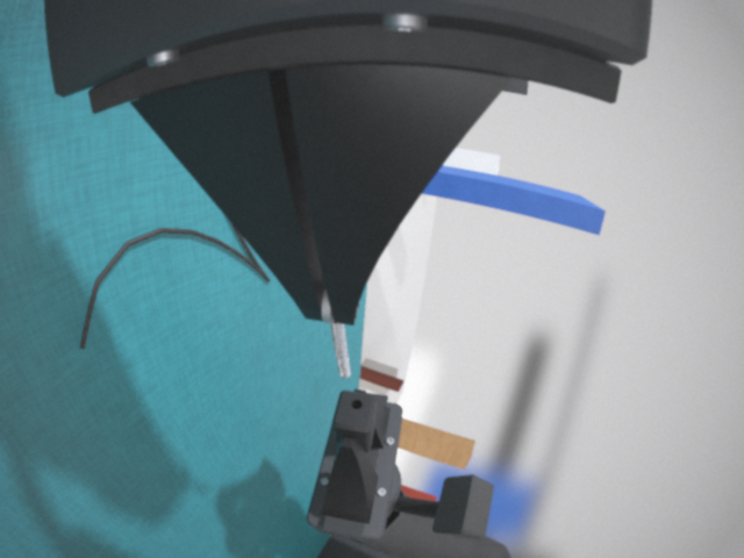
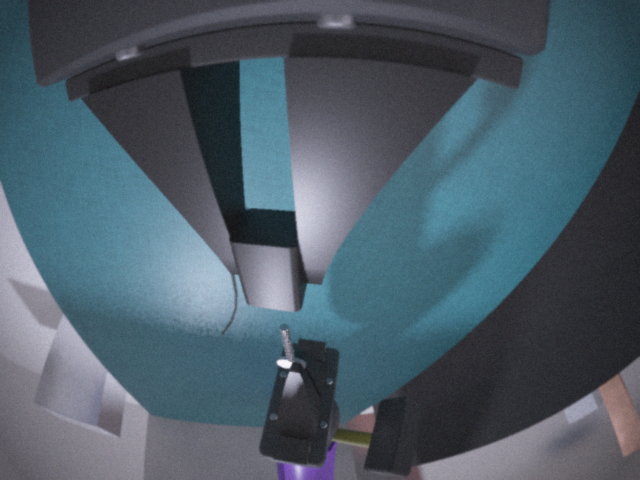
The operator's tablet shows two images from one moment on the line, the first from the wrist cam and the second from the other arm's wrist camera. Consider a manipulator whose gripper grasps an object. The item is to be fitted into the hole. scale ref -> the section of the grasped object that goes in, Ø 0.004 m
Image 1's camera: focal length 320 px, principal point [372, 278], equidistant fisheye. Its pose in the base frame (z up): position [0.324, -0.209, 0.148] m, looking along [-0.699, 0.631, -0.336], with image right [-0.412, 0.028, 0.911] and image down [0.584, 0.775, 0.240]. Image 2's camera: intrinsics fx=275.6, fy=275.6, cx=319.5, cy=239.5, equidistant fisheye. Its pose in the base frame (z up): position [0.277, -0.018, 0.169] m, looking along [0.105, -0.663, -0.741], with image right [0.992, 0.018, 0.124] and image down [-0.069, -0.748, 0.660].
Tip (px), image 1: [345, 373]
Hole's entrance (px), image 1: [356, 404]
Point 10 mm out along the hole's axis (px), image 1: [355, 392]
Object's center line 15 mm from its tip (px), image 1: [340, 347]
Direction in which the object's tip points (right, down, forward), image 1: [0.02, 0.76, 0.65]
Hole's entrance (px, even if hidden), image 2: [270, 292]
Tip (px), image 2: [284, 327]
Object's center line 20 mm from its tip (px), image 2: [288, 349]
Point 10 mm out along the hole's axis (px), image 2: [274, 310]
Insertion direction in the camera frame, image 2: [0.01, -0.77, -0.64]
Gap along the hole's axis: 25.4 mm
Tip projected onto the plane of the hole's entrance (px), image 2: [277, 286]
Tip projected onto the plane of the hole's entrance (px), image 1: [348, 406]

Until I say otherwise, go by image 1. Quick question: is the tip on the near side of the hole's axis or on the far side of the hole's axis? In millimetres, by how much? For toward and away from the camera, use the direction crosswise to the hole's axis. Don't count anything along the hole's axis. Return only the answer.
0.8 mm to the near side

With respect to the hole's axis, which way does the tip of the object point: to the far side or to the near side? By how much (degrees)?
0°

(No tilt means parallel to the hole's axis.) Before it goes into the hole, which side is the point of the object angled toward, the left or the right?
It's angled toward the right.

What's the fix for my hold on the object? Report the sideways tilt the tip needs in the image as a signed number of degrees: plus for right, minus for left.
-2°

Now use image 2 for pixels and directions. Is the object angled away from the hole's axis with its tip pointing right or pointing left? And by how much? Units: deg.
1° left
